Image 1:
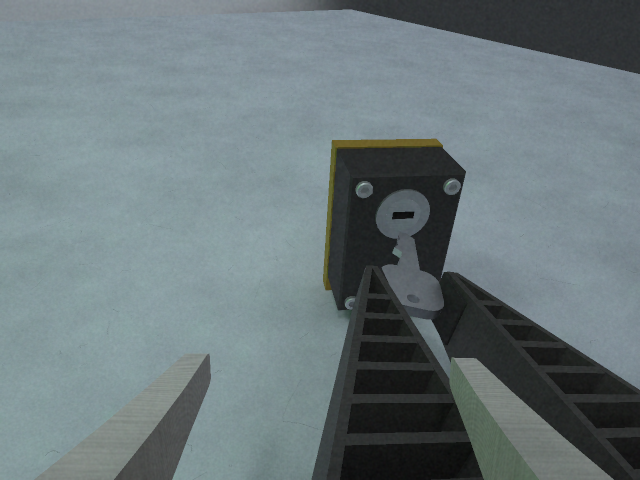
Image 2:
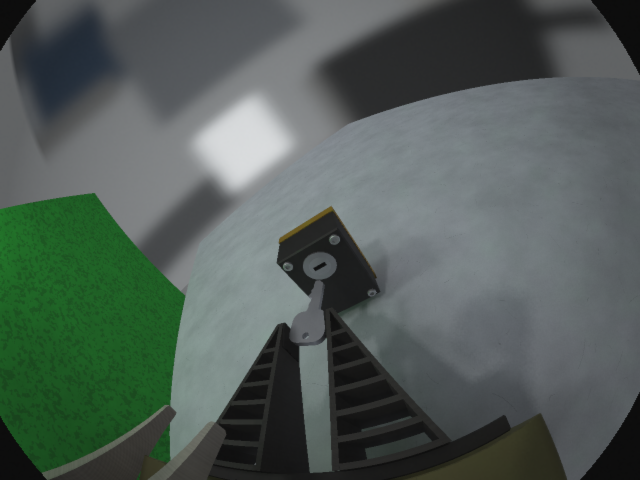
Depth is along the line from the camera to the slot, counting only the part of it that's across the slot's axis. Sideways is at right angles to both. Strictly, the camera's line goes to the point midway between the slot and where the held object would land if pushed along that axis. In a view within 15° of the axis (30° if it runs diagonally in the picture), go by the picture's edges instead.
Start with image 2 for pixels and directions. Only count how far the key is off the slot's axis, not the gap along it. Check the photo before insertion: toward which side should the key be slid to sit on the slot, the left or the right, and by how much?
The right, 2 mm

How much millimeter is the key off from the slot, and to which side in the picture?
2 mm to the left

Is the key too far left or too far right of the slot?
left

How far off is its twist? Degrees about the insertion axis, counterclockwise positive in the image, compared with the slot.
-9

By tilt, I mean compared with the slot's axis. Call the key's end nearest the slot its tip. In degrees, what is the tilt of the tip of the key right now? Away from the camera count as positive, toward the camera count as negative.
-6°

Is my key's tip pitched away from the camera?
No.

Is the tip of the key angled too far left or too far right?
Too far right

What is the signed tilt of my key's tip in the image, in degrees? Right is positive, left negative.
12°

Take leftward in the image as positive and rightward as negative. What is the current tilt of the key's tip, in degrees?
-12°

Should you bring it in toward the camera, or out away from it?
In toward the camera

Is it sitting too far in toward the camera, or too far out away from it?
Too far out away from it

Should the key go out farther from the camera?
No
